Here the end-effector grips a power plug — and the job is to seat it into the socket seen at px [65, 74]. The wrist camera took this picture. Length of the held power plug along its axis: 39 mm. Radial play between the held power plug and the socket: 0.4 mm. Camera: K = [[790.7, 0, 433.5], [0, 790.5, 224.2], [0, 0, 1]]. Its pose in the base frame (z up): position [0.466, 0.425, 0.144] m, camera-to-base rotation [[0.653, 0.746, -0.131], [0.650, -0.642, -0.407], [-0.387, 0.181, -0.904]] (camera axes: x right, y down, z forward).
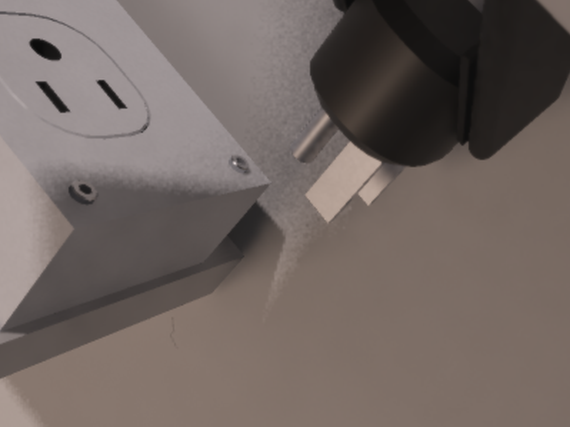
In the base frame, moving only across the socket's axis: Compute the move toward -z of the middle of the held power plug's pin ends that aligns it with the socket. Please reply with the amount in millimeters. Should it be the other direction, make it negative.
-17.8

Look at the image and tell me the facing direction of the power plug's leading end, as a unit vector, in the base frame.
[-0.01, -0.99, -0.12]

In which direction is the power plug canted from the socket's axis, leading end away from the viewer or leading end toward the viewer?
away

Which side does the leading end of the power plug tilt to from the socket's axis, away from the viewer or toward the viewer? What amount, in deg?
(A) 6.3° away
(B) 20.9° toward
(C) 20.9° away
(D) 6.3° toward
A

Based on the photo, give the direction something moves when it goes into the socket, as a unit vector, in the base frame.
[0.00, -1.00, 0.00]

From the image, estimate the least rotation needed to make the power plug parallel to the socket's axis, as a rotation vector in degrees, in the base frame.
[-7, 0, 1]

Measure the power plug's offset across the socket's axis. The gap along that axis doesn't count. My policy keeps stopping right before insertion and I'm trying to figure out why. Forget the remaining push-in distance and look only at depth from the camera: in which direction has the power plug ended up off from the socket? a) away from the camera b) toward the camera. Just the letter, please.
b

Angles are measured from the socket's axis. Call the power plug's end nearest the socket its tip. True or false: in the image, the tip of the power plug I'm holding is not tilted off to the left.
True

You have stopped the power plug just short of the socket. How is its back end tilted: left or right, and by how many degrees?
Left, 2.4°
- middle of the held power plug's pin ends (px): [320, 179]
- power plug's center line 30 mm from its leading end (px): [422, 59]
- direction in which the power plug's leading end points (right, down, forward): [-0.61, 0.61, 0.51]
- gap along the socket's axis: 14.7 mm
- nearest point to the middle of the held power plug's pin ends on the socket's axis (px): [107, 9]
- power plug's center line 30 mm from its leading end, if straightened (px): [430, 56]
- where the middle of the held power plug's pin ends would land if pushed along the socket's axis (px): [273, 232]
